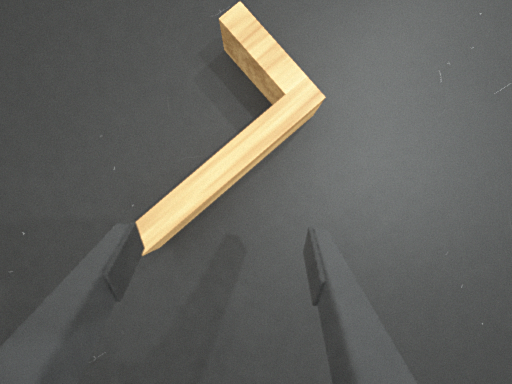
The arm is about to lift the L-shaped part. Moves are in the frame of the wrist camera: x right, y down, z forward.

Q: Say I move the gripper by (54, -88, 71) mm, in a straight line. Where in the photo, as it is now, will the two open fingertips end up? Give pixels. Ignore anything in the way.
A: (272, 82) and (366, 86)

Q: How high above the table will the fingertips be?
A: -13 mm

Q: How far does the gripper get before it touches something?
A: About 42 mm

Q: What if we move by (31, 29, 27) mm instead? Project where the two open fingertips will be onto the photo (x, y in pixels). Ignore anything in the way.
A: (231, 285) and (358, 288)

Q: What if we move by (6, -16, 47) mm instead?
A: (189, 192) and (299, 195)

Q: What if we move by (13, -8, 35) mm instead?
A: (196, 209) and (316, 212)

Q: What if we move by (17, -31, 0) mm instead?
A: (186, 153) and (350, 158)
